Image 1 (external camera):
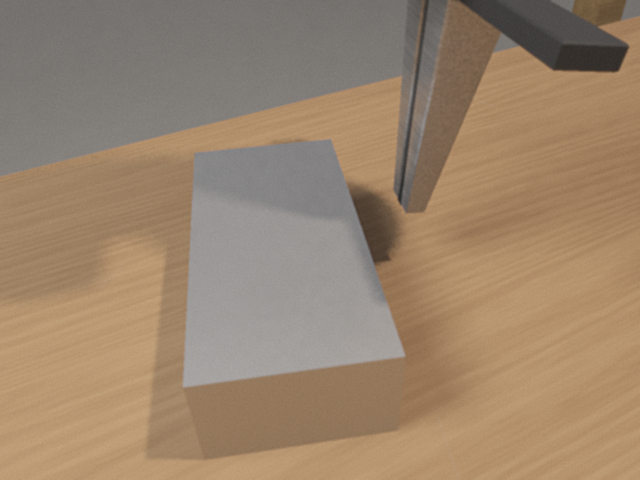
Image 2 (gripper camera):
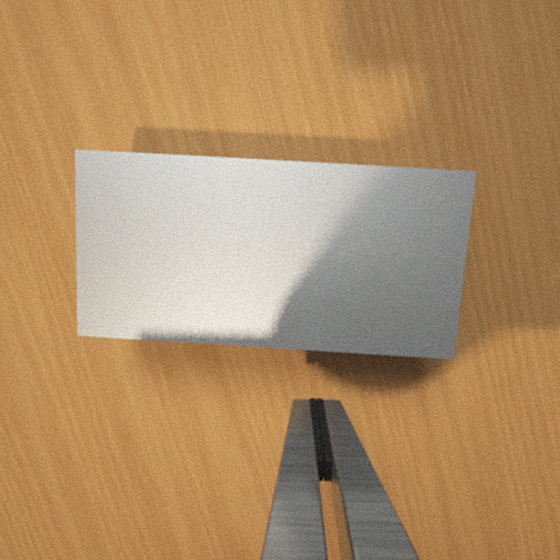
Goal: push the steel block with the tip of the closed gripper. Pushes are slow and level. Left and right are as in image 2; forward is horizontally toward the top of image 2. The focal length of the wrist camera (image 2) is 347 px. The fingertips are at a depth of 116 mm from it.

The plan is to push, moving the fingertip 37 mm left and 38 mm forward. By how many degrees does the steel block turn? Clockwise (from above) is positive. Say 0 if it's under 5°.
16

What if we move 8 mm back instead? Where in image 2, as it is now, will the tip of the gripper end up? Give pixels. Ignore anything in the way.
(315, 428)

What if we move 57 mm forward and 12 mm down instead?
(315, 236)

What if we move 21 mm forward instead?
(316, 344)
